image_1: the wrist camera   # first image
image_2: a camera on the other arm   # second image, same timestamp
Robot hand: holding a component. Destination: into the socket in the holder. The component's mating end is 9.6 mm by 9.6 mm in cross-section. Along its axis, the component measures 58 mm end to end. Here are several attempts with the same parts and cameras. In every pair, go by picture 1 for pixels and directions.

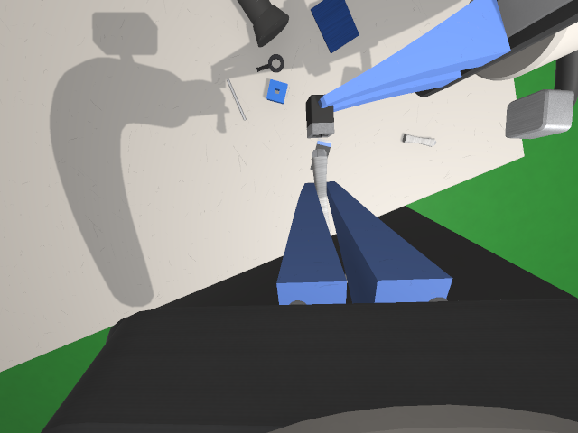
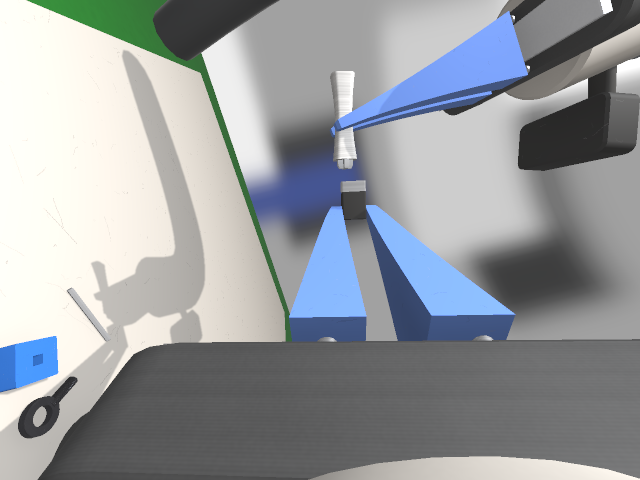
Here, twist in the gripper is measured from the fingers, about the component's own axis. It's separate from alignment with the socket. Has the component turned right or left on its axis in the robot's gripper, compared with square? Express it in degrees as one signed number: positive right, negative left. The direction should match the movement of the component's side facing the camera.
0
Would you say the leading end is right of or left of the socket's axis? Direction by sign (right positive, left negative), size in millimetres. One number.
-1
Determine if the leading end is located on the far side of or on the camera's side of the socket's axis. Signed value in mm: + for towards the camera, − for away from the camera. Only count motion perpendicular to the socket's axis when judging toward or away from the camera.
-4
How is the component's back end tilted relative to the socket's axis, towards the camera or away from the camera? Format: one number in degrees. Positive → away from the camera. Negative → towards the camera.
0
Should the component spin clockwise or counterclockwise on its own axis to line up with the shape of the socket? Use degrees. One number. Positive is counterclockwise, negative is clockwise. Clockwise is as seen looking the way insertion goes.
-11
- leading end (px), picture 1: (318, 149)
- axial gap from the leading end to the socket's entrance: 9 mm

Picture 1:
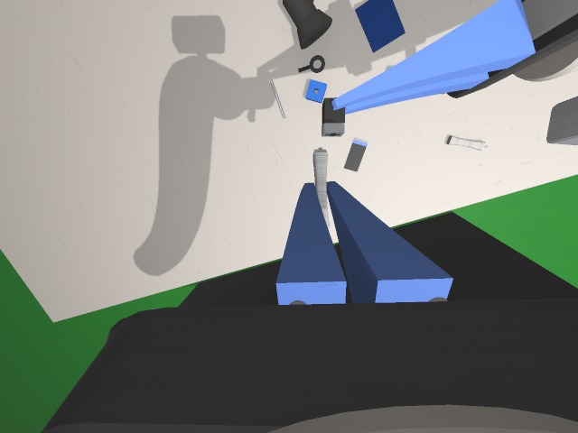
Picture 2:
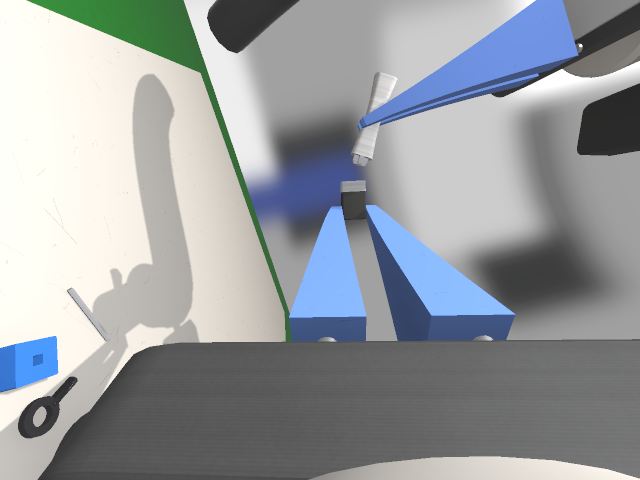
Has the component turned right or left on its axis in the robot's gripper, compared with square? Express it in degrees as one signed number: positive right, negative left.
-2
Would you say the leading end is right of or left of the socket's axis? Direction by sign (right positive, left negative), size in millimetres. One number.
-9
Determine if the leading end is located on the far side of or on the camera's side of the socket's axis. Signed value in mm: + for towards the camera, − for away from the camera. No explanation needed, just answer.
6
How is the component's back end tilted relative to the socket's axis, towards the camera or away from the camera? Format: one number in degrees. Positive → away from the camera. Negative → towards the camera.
-19
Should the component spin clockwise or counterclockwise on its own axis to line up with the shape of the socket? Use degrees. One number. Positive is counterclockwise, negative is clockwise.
-3
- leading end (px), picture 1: (320, 150)
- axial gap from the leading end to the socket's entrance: 12 mm

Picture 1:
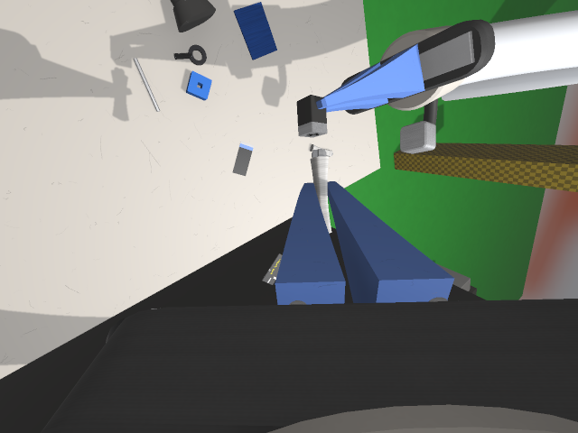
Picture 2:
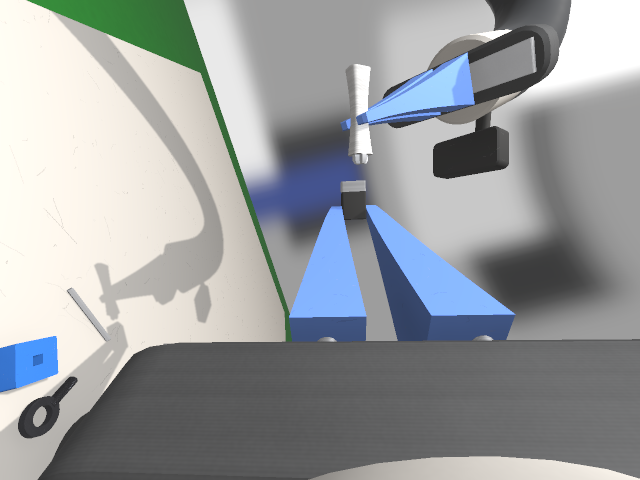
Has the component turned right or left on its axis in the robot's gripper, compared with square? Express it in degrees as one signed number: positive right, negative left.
12
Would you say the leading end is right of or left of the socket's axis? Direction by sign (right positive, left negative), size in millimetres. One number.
4
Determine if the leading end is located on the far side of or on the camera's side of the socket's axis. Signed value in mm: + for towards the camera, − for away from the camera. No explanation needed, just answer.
4
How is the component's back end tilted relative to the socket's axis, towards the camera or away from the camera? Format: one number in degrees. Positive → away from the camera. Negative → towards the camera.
0
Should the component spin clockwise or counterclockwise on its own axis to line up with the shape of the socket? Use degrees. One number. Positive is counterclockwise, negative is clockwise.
-28
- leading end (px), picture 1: (318, 149)
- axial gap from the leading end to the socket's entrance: 11 mm

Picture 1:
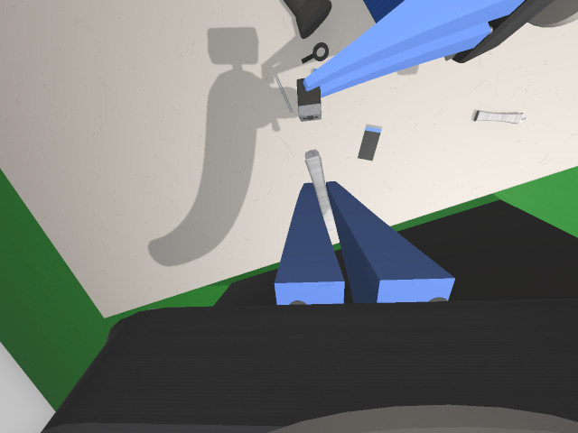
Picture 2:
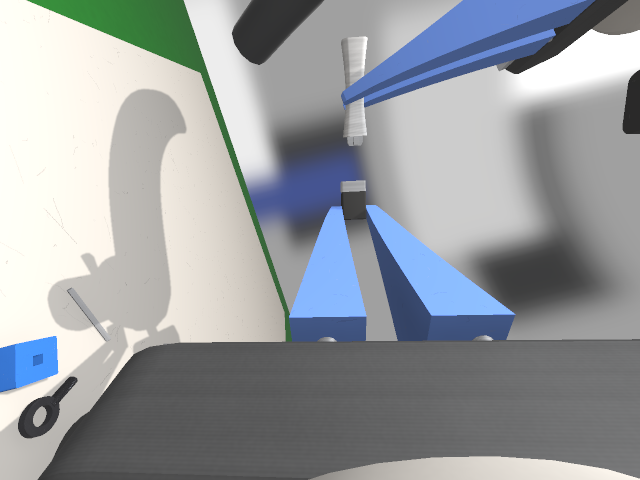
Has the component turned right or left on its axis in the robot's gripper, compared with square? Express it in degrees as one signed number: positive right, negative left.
-12
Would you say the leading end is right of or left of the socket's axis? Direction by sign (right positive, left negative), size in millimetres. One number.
-1
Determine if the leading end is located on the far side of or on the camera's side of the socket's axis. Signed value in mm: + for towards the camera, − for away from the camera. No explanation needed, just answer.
2
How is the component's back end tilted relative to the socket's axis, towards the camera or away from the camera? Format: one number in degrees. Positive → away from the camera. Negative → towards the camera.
-1
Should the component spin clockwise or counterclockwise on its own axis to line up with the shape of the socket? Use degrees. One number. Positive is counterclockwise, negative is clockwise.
-4
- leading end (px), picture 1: (310, 150)
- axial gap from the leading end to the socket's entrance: 23 mm
